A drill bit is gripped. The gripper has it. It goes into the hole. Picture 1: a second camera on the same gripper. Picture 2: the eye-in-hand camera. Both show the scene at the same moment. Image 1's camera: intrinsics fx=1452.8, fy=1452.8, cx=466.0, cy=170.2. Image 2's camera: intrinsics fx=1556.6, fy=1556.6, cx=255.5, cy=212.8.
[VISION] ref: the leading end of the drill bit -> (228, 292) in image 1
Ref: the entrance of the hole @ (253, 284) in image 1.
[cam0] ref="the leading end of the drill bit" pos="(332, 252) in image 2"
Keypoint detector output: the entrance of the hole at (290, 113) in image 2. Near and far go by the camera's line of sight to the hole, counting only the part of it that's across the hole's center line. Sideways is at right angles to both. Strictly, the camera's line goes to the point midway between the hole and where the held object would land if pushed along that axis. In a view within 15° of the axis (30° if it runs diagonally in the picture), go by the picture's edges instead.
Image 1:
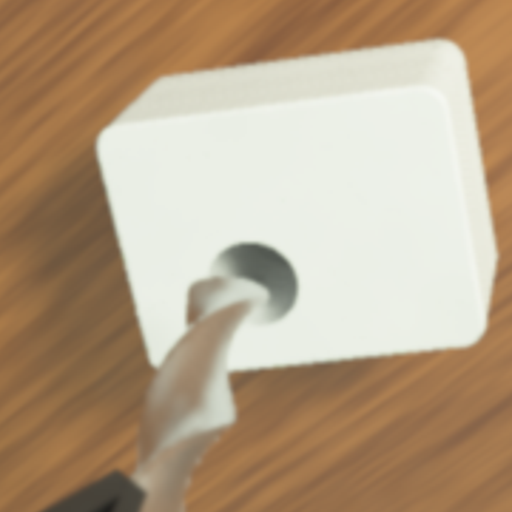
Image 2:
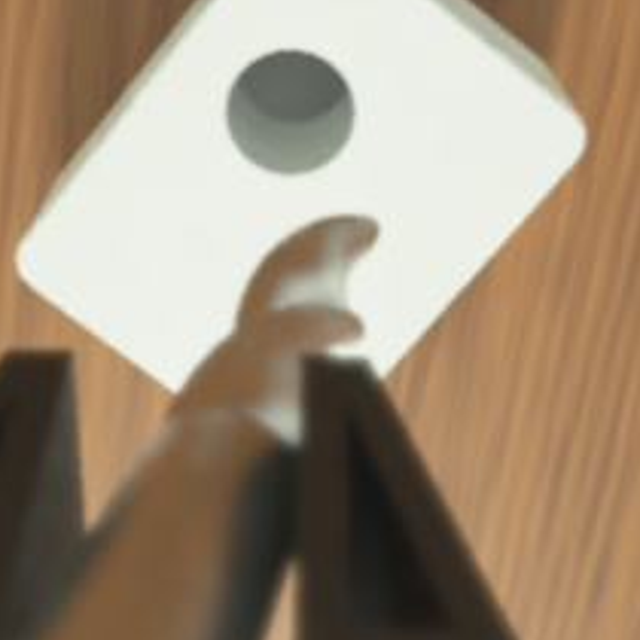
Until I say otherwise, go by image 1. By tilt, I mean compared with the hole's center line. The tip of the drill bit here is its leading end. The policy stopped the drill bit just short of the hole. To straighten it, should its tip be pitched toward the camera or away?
Its tip should be pitched away from the camera.

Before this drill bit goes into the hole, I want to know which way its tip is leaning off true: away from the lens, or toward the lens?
Toward the lens

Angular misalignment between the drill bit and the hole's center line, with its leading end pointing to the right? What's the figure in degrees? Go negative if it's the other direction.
-6

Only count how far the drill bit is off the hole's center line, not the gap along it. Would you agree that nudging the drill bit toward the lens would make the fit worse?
Yes

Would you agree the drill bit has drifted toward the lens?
Yes
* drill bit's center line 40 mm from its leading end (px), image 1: (162, 491)
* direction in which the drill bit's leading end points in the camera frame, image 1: [0.03, -0.45, 0.89]
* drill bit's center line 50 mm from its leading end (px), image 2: (231, 466)
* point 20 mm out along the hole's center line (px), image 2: (285, 164)
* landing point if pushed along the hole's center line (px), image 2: (331, 185)
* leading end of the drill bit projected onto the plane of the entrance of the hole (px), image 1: (264, 229)
